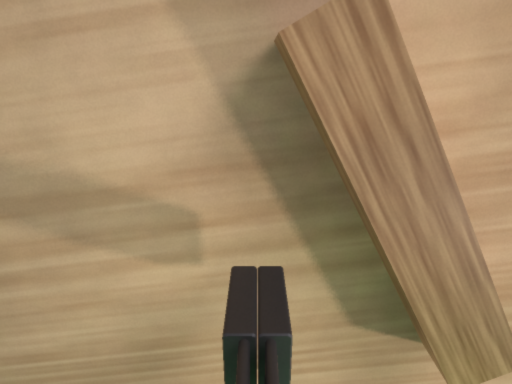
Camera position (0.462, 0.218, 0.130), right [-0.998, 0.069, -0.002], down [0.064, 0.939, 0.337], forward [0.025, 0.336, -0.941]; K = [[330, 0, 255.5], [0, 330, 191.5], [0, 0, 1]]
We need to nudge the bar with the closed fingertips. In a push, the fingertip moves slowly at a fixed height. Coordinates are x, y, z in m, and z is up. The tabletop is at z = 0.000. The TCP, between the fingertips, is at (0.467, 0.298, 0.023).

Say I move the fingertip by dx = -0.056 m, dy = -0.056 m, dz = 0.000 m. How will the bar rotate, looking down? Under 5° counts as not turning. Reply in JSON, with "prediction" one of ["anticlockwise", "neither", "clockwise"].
{"prediction": "clockwise"}

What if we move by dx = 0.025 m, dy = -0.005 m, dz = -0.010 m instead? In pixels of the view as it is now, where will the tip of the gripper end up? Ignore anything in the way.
(196, 271)

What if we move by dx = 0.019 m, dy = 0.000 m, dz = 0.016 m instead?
(201, 326)

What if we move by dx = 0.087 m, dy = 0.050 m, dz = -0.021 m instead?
(91, 358)

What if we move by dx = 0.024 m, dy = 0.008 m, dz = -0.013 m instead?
(204, 291)
